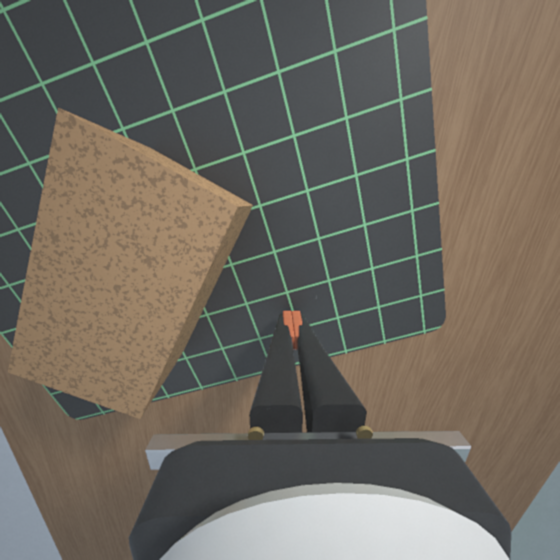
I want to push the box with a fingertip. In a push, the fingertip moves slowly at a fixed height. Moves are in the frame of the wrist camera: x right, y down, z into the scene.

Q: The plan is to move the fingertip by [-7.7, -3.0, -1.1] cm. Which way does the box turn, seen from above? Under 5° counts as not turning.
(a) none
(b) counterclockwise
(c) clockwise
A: a

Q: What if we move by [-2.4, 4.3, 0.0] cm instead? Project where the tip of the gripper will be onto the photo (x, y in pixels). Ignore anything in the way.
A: [258, 375]

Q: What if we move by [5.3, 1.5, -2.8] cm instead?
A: [379, 347]
